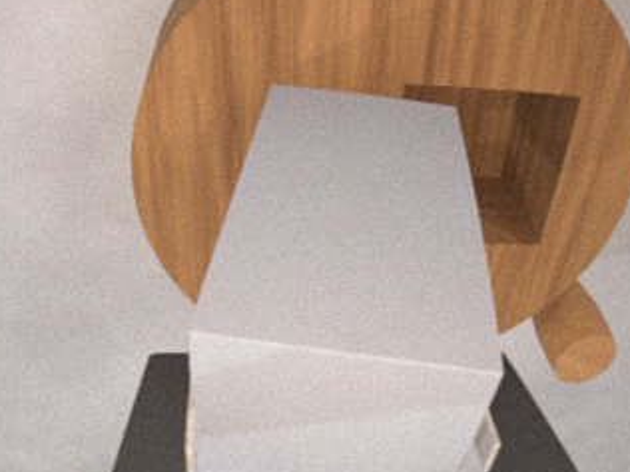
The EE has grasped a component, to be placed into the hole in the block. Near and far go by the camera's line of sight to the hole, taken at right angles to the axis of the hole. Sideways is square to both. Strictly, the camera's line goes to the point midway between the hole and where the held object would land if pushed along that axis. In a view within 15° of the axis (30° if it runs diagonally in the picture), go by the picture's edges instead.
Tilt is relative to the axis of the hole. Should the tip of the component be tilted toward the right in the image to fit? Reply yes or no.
no

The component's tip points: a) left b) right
b

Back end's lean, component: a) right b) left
b

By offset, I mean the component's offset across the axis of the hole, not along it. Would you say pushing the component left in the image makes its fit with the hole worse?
Yes

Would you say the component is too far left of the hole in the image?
Yes

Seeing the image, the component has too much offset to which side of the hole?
The left

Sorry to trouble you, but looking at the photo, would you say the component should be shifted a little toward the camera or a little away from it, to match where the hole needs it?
away

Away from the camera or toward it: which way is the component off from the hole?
toward

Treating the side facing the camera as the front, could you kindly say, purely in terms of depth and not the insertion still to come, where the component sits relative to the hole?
In front of it
